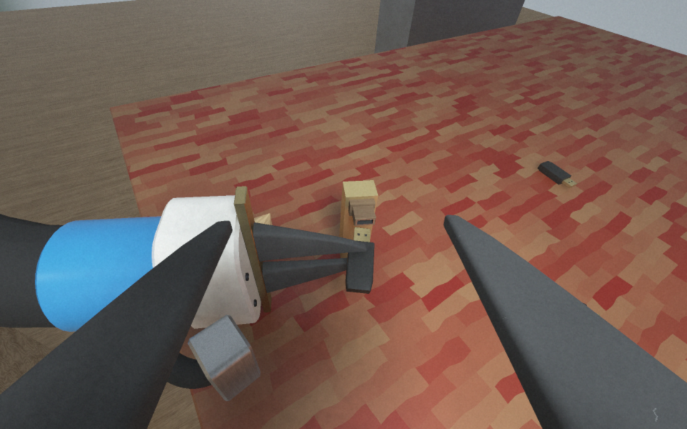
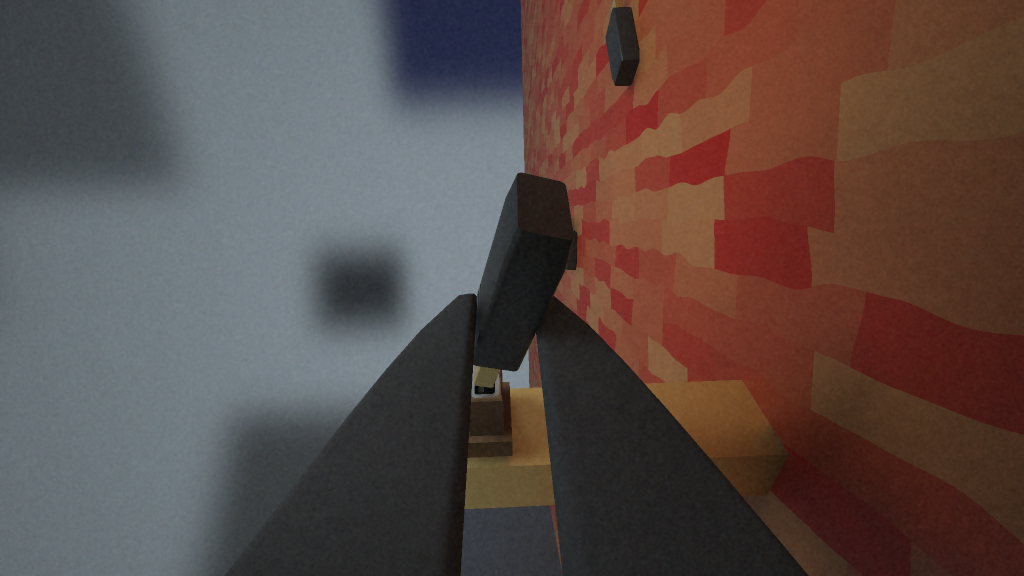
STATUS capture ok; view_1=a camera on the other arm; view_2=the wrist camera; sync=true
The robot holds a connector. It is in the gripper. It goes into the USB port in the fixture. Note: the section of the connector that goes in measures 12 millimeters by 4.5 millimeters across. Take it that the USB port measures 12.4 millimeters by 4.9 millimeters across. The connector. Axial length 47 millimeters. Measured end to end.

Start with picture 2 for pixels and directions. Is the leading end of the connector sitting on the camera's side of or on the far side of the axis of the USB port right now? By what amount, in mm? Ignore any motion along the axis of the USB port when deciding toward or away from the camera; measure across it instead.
camera's side, 3 mm
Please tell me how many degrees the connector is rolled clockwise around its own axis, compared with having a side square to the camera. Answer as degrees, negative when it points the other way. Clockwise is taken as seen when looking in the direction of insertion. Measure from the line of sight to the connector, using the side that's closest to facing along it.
-15
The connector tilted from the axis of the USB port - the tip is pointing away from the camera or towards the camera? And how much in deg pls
away, 13°
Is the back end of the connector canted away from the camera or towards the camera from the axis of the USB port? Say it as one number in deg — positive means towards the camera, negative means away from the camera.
13
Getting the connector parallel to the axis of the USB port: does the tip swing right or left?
right
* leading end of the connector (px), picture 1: (362, 229)
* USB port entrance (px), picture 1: (365, 222)
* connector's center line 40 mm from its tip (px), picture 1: (358, 280)
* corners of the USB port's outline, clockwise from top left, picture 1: (357, 220), (373, 219), (372, 223), (356, 224)
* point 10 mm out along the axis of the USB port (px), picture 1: (367, 232)
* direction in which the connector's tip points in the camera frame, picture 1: [0.09, -0.88, 0.47]
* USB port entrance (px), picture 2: (484, 375)
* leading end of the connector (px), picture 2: (484, 365)
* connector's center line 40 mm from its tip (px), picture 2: (531, 237)
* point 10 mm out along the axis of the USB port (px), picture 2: (483, 345)
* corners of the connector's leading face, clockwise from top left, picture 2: (476, 343), (494, 346), (492, 388), (473, 385)
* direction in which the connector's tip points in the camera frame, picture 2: [-0.25, 0.68, 0.69]
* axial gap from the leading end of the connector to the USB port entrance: 7 mm
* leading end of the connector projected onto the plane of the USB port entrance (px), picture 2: (485, 385)
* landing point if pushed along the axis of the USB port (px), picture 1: (360, 222)
